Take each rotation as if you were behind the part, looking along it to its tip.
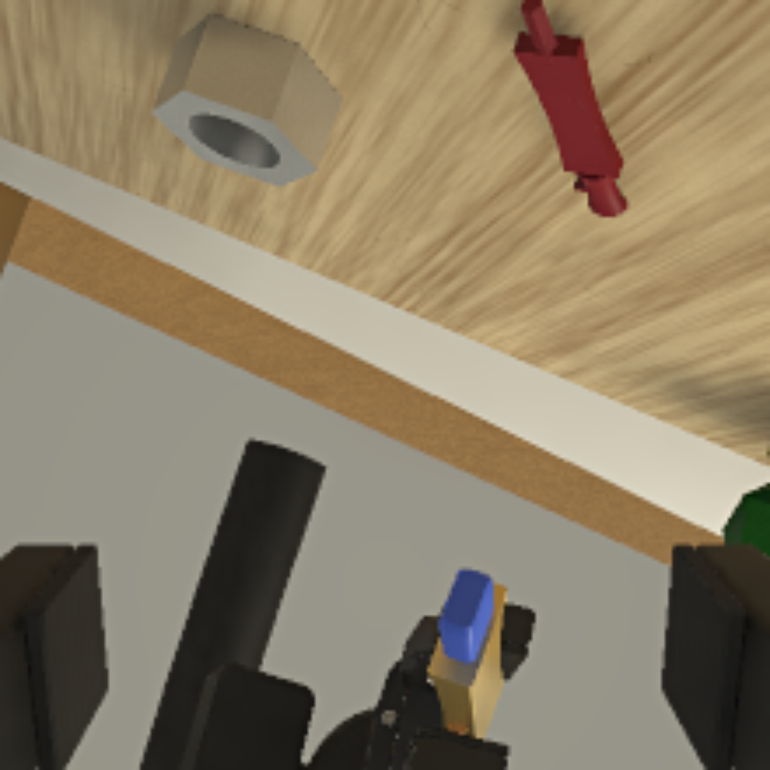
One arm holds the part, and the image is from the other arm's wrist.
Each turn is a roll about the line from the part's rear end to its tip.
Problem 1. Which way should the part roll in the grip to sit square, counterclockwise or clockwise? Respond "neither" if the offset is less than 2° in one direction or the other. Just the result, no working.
clockwise
